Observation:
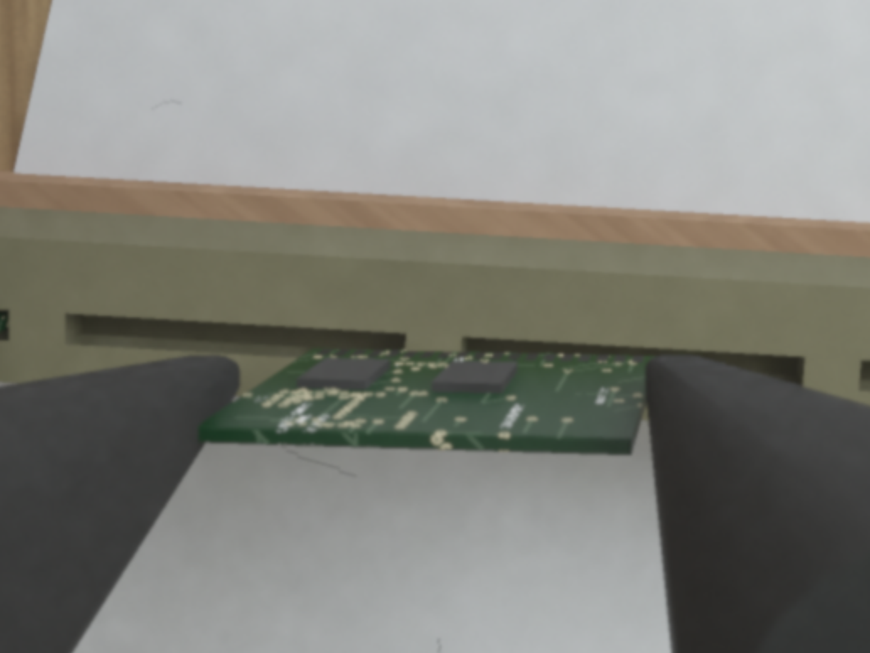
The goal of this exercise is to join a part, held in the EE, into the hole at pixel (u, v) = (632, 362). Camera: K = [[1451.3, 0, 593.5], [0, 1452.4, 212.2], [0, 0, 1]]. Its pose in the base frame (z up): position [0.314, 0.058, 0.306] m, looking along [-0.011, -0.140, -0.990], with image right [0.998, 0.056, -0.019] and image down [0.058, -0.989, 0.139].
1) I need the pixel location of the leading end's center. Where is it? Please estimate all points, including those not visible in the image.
(482,358)
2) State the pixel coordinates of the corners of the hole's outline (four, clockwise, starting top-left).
(461,336), (805,356), (802,388), (460,367)
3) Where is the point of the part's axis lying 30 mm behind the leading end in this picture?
(426,422)
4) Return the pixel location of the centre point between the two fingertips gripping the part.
(442,376)
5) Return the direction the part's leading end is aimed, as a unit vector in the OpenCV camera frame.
[0.10, -0.10, 0.99]
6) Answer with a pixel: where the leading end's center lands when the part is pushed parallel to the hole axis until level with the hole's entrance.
(491,336)
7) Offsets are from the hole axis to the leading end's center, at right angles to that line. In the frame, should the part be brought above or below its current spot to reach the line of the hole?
Below
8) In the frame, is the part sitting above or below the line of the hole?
Above
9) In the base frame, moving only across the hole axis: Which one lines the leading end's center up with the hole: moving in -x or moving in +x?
+x
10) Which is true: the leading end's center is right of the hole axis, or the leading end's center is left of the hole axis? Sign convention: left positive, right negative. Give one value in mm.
17.3
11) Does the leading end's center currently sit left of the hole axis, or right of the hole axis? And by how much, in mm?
left, 17.3 mm
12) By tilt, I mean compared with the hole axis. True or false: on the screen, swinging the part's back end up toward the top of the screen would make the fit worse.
True
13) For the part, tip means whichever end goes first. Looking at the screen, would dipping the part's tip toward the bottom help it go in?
No
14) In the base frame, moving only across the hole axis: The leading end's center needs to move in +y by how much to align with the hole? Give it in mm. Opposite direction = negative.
-2.2
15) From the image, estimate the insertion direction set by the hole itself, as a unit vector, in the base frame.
[0.00, 0.00, -1.00]
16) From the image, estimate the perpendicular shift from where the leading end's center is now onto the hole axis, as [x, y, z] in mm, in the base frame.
[17.5, -2.2, 0.0]
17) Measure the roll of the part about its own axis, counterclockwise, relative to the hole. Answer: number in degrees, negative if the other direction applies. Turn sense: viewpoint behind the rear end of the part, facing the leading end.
3
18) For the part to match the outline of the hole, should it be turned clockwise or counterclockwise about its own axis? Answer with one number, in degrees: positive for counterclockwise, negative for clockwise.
-3
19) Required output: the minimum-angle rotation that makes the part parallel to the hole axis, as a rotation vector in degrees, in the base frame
[2, 5, 0]
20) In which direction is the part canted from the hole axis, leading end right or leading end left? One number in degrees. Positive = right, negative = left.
5
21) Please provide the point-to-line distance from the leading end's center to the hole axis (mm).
17.6 mm
